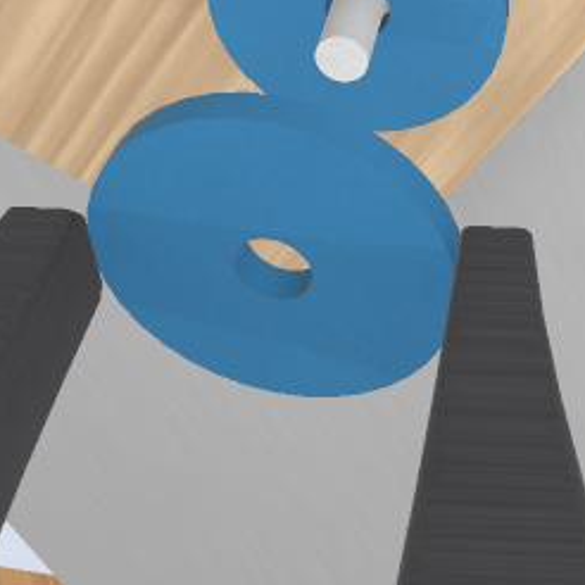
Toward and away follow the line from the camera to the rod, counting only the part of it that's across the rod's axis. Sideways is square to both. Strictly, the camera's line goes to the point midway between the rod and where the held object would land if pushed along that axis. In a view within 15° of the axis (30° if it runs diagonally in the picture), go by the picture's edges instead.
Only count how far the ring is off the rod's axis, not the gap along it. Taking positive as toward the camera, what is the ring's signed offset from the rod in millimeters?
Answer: -0.7 mm

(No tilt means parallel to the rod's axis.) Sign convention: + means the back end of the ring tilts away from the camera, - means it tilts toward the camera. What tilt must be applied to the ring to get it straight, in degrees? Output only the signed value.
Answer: -4

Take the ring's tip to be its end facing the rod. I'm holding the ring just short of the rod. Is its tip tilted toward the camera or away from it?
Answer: Toward the camera.

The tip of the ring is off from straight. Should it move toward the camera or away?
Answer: away

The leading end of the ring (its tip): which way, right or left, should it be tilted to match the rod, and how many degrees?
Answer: Left, 5°

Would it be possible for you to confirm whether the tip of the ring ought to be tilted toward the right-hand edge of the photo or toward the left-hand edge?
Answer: It ought to be tilted toward the left-hand edge.

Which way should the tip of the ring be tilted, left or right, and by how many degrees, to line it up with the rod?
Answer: Left, 5 degrees
